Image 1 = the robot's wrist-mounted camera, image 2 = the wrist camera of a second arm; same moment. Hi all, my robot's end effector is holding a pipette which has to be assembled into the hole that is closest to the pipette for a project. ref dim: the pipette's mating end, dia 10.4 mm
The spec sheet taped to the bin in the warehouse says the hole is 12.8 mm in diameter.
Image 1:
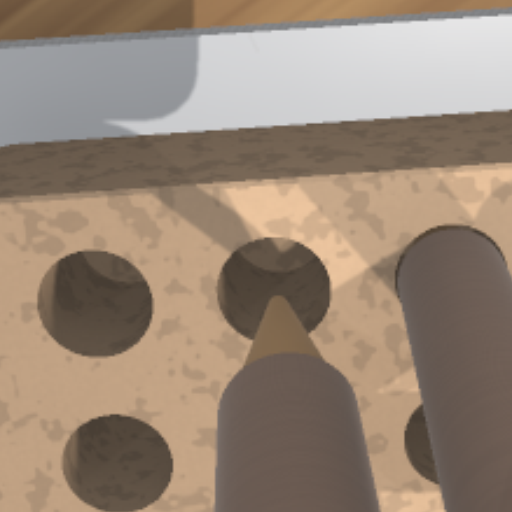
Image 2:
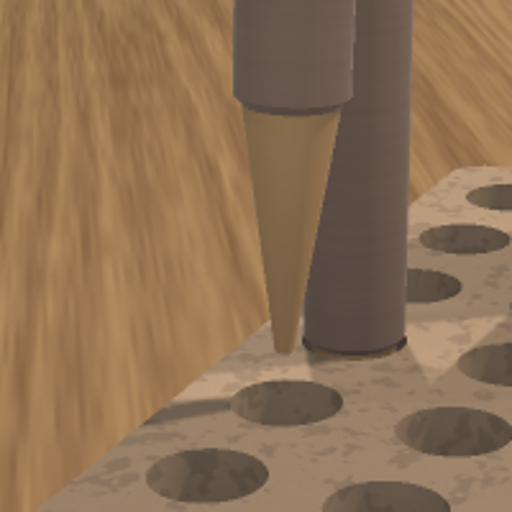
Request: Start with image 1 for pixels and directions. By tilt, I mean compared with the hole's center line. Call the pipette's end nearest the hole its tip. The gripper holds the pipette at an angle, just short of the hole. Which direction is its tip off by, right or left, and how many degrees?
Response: Left, 3 degrees
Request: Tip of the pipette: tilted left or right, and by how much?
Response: Left by 3°
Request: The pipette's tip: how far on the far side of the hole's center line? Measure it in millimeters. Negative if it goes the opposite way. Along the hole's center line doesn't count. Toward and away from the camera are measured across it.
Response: -0.6
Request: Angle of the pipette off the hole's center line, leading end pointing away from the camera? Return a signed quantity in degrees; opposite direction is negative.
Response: -1
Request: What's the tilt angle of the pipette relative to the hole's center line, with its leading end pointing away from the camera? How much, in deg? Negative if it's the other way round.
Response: -1
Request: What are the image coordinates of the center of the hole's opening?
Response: (274, 291)
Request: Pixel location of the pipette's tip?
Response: (278, 304)
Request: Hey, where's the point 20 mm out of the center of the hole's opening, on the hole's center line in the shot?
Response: (269, 358)
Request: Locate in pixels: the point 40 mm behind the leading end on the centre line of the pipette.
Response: (294, 485)
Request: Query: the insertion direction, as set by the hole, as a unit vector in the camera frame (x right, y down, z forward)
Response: [-0.05, -0.32, 0.95]
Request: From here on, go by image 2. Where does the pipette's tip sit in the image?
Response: (284, 350)
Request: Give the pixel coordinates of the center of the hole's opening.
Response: (286, 402)
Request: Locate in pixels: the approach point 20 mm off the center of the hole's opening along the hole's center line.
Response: (284, 228)
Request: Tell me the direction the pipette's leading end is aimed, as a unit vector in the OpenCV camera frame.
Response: [-0.02, 0.87, 0.50]
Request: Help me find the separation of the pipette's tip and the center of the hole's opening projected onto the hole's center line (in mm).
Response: 5.8 mm
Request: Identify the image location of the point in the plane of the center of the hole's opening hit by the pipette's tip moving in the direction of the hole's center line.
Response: (284, 399)
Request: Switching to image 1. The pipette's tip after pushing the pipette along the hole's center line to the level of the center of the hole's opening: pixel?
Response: (279, 287)
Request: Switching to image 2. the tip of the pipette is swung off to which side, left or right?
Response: left
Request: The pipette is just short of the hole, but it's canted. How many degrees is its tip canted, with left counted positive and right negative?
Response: +2°
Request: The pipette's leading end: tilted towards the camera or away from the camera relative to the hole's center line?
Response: Towards
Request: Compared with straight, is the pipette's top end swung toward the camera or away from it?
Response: The top end is swung away from the camera.
